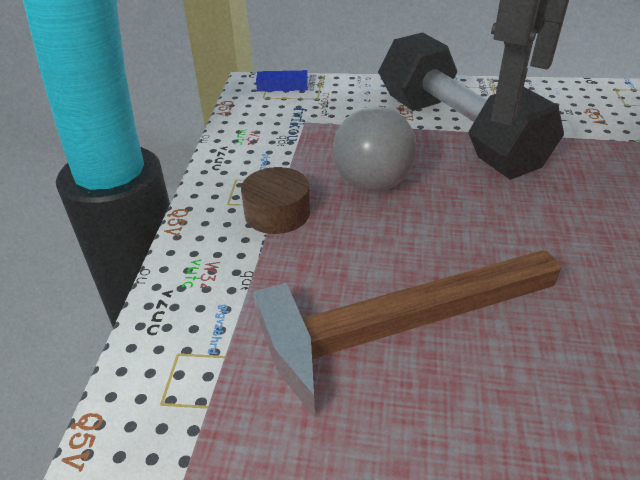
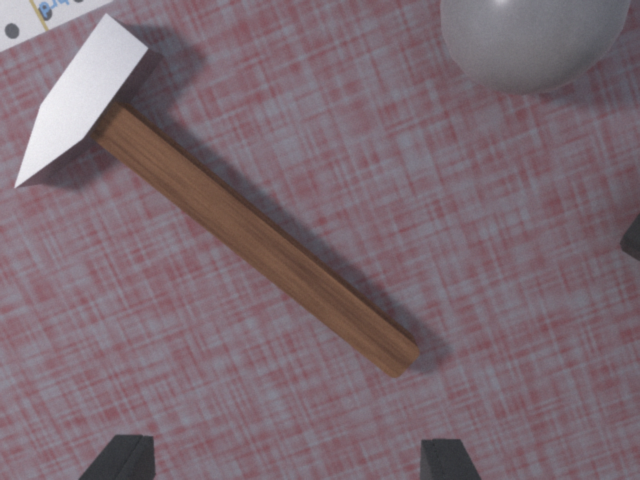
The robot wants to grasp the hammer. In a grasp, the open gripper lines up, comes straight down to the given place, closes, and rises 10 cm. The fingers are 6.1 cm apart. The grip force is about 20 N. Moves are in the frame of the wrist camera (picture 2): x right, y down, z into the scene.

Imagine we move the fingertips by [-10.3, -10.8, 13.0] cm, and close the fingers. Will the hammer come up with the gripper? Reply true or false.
true

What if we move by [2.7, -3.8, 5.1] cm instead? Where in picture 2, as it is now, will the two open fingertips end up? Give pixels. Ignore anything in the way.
[284, 276] and [473, 278]

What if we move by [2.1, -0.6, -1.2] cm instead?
[237, 448] and [530, 453]

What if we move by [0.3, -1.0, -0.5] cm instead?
[161, 419] and [436, 423]

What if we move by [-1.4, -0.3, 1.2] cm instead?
[116, 425] and [357, 428]
